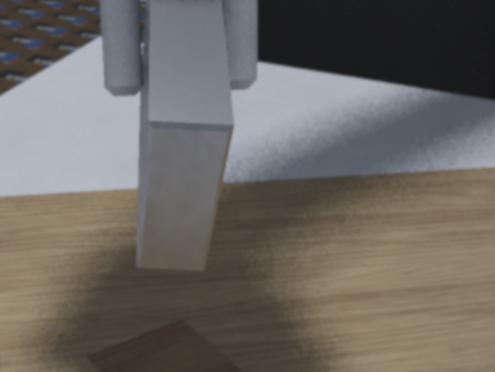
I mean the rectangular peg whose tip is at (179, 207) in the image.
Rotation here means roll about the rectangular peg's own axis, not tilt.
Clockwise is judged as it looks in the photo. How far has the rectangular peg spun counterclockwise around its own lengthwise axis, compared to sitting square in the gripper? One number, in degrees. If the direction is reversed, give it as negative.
-7
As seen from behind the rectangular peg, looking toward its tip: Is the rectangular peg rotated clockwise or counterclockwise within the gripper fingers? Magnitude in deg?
7° counterclockwise
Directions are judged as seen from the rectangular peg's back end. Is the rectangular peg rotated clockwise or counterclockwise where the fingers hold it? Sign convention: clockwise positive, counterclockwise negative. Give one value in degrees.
-7
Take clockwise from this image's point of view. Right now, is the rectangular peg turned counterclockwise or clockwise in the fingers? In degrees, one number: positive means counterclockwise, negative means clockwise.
-7
